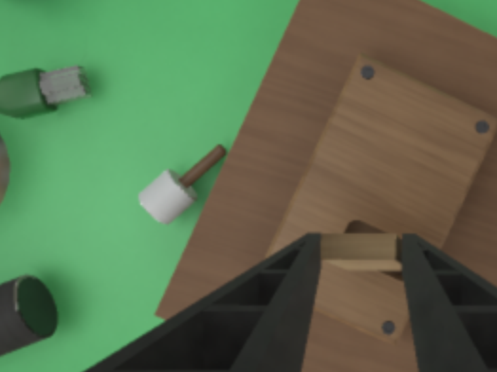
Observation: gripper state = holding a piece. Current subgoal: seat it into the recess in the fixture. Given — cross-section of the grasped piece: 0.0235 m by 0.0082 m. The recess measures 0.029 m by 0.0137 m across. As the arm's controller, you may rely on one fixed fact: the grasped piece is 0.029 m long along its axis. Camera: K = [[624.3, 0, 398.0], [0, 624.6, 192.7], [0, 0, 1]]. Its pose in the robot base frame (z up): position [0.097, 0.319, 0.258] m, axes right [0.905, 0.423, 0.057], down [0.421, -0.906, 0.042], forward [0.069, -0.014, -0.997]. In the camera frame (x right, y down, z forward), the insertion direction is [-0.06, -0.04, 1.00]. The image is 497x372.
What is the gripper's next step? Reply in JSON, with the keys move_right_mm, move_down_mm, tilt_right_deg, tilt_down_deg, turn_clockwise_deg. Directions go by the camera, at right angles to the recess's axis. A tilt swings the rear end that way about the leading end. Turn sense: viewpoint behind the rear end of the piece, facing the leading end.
{"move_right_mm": 0.9, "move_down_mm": -2.0, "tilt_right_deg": 14, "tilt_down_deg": 16, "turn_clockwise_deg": 24}
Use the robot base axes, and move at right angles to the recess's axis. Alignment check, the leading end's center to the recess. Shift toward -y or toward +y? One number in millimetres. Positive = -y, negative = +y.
-2.2
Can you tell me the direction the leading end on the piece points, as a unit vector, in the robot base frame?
[0.33, -0.14, -0.93]
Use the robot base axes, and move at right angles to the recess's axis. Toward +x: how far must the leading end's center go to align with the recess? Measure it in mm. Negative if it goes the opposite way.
-0.1
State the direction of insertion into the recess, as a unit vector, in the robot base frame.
[0.00, 0.00, -1.00]
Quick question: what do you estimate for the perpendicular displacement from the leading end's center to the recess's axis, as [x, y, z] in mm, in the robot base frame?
[-0.1, 2.2, 0.0]
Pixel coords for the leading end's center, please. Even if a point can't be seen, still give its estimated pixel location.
(378, 258)
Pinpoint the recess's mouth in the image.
(380, 250)
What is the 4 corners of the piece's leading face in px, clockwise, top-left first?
(346, 246), (412, 247), (411, 270), (344, 270)
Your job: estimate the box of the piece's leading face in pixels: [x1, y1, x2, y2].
[344, 246, 412, 270]
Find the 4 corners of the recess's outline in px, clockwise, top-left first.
(351, 216), (425, 250), (409, 285), (335, 251)
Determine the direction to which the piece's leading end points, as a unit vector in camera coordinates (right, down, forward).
[0.19, 0.23, 0.96]
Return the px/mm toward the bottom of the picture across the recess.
2.8
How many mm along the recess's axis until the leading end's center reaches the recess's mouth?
Hard to tell when looking along the axis: probably 1 to 24 mm. A look from the side would settle it.
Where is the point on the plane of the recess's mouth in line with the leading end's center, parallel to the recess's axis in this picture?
(378, 256)
